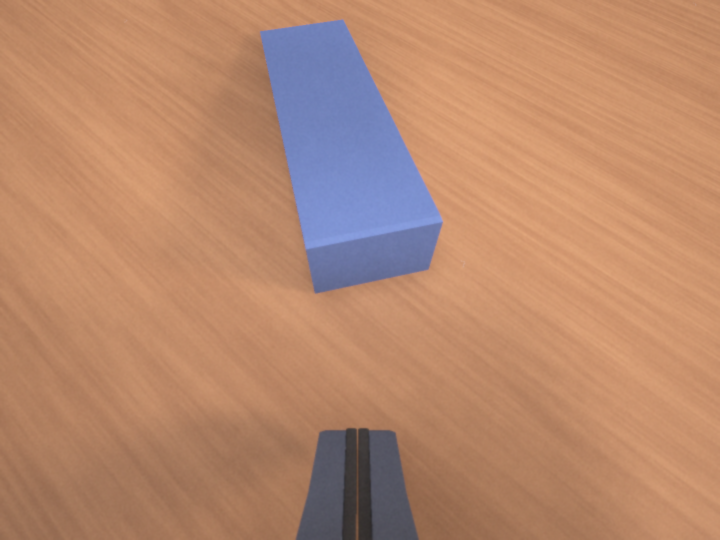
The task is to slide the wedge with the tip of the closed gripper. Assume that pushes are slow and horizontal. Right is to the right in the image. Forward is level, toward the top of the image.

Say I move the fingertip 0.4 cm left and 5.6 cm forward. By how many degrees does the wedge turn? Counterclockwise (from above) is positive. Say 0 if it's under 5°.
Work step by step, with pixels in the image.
The push goes from (357, 443) to (344, 225).
In the image, it goes mostly up.
The center of mass is at (340, 150). Projected to the push's height, it's at (339, 143).
The push's line passes through the center of mass.
Pushing up, through the center of mass, slides it with almost no turn.
Answer: 0
